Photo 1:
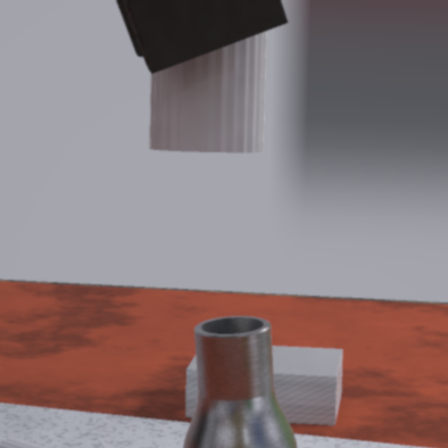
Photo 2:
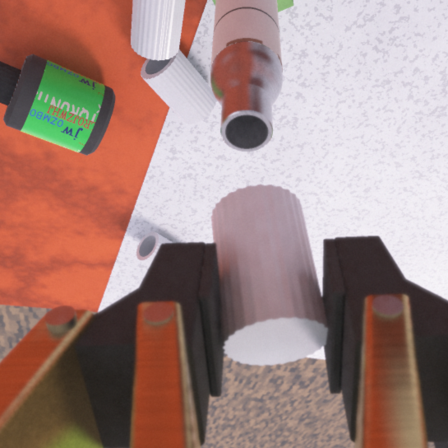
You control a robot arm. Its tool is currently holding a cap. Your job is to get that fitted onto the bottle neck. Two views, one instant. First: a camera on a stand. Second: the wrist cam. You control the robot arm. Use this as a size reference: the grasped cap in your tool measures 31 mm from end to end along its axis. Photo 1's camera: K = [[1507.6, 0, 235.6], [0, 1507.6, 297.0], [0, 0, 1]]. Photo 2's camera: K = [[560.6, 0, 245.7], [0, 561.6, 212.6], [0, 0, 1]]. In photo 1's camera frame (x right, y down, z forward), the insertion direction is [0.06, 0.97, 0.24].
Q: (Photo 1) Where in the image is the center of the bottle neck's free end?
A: (232, 325)

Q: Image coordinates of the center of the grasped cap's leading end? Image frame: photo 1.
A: (206, 150)

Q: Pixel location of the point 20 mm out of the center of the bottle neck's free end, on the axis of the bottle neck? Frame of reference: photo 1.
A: (225, 217)

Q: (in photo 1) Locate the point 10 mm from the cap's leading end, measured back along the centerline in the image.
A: (207, 93)

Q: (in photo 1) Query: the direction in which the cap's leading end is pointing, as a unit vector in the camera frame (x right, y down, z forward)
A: [-0.03, 0.99, 0.13]

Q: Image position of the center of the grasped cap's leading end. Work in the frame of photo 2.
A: (256, 214)

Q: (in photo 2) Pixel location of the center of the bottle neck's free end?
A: (246, 132)

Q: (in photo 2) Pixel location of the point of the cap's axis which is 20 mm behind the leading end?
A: (269, 292)

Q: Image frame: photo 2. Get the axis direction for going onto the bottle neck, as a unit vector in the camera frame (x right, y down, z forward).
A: [0.00, -0.73, 0.68]

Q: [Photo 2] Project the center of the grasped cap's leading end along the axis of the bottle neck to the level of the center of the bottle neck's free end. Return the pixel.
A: (255, 124)

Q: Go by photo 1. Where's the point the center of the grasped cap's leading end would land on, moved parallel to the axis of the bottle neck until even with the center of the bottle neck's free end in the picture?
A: (217, 323)

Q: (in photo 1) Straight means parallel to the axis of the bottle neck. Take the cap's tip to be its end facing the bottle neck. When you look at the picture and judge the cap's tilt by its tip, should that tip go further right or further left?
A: The tip should go further right.

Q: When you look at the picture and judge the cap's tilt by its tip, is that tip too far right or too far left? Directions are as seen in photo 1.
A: The tip is too far left.

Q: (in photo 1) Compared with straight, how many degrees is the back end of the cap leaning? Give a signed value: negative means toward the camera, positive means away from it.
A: +7°

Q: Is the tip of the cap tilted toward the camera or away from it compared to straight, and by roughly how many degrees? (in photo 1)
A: Toward the camera, 7°

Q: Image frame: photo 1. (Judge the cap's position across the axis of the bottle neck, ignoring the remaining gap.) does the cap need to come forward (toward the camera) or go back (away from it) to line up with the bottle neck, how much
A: forward, 2.0 mm

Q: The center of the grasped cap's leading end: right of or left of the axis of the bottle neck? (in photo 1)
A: left

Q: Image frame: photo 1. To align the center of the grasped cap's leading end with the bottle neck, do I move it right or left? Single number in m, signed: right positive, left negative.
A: 0.0026

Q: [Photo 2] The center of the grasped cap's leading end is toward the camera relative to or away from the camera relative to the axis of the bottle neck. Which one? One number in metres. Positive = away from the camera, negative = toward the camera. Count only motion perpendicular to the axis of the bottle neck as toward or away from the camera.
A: -0.0025
